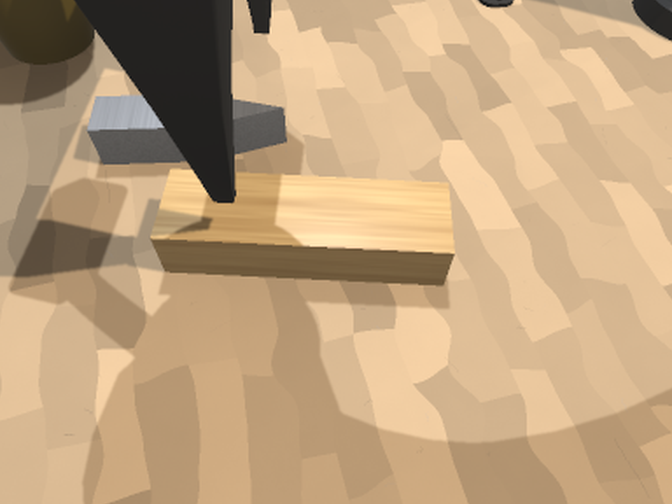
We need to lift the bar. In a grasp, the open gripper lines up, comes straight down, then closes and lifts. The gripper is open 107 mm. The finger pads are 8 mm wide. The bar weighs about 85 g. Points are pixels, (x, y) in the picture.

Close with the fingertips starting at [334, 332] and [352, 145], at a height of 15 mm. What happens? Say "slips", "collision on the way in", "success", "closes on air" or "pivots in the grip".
success
